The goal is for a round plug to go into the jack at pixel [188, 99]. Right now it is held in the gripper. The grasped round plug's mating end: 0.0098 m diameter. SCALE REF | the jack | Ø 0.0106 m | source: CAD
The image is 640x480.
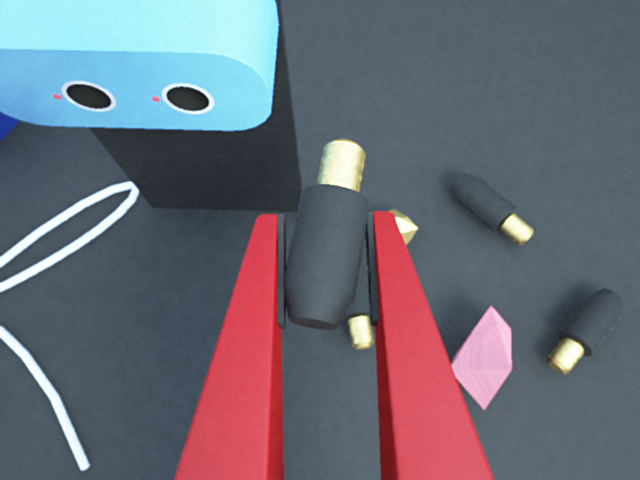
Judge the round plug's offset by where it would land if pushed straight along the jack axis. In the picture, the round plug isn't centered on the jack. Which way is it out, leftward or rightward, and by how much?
Rightward, 39 mm
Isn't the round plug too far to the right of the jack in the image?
Yes
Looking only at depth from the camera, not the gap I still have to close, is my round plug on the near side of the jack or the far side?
It's on the near side.
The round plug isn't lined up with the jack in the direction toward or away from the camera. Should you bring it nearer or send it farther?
Farther
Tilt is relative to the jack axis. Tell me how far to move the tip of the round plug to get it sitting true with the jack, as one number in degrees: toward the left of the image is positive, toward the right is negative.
7.7°
